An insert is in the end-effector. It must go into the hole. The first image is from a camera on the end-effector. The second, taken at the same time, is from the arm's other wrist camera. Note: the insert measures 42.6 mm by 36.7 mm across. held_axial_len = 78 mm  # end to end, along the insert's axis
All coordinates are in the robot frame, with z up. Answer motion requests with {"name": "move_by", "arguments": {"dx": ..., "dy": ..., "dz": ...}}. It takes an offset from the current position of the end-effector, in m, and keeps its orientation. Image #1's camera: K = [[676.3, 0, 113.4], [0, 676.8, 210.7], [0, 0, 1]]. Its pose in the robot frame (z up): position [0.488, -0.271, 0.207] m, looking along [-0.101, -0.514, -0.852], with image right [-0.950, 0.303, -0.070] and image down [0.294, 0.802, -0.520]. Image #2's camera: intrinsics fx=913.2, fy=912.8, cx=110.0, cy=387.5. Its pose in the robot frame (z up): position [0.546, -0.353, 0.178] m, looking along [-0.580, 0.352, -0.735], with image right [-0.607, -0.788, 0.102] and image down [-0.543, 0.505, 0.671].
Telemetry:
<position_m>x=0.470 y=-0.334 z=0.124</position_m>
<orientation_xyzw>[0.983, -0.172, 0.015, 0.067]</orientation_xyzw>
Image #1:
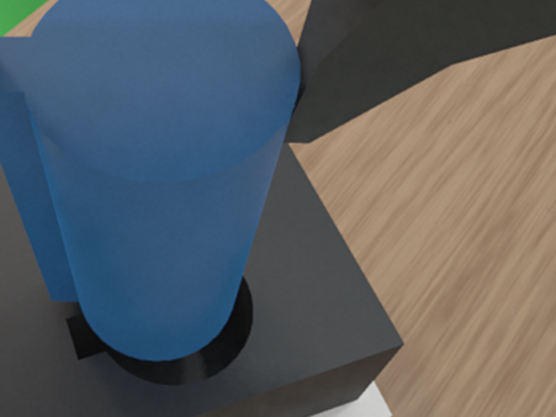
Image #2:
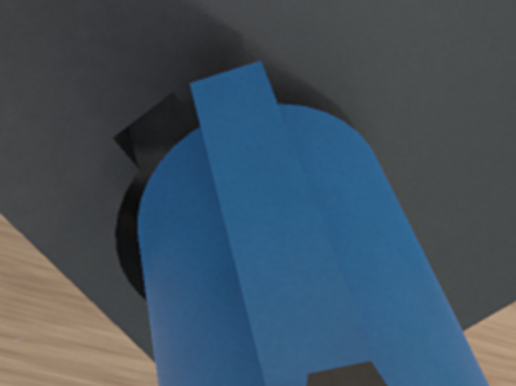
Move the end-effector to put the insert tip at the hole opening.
{"name": "move_by", "arguments": {"dx": -0.002, "dy": 0.005, "dz": -0.005}}
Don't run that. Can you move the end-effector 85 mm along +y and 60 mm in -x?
{"name": "move_by", "arguments": {"dx": -0.060, "dy": 0.085, "dz": 0.000}}
